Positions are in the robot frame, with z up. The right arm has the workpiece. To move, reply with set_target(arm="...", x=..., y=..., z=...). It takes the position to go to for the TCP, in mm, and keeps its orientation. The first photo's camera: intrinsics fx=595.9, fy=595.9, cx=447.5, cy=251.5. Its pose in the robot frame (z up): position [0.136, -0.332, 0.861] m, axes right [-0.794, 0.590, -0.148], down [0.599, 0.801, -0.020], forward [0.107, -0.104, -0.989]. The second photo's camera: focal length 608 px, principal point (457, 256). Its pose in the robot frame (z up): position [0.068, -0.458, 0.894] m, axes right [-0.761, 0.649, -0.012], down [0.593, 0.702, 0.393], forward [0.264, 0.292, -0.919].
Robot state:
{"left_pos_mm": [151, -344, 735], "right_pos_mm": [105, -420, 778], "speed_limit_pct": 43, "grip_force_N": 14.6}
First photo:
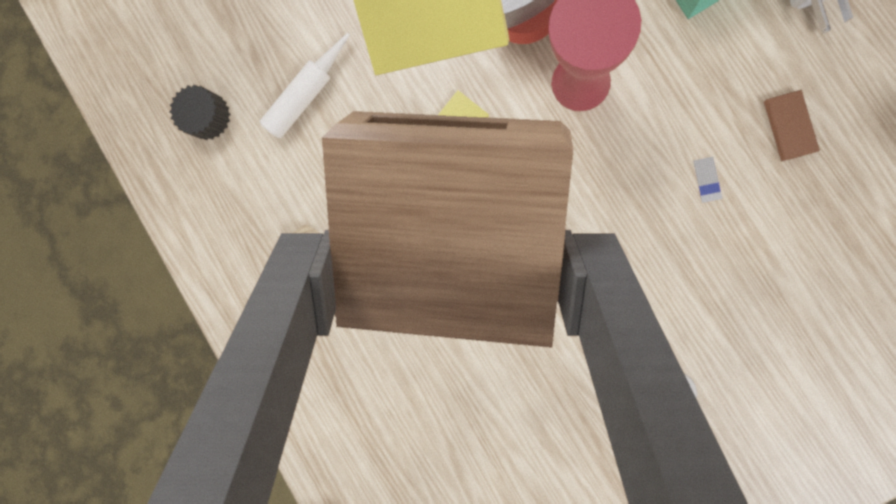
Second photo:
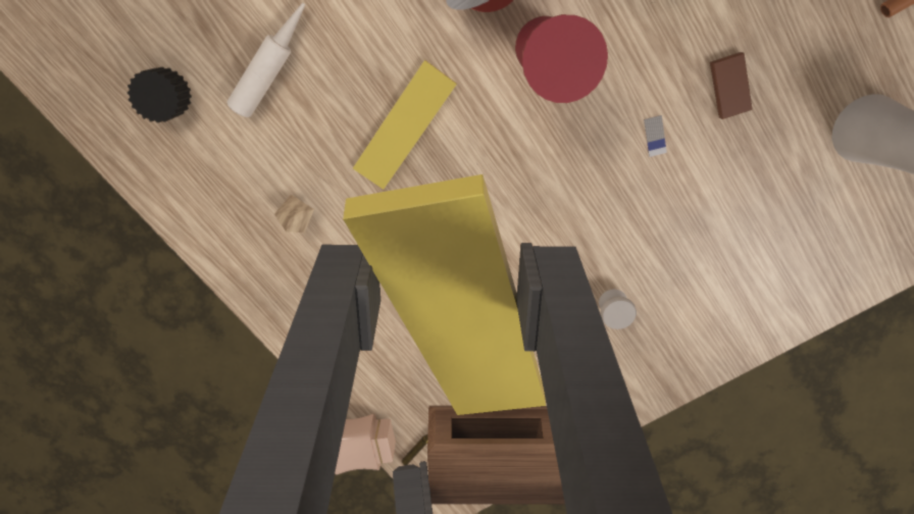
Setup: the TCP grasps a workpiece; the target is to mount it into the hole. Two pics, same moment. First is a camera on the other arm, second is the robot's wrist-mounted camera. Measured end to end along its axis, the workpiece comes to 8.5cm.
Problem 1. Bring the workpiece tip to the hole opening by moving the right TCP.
set_target(arm="right", x=113, y=-412, z=775)
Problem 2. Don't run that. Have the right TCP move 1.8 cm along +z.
set_target(arm="right", x=105, y=-420, z=796)
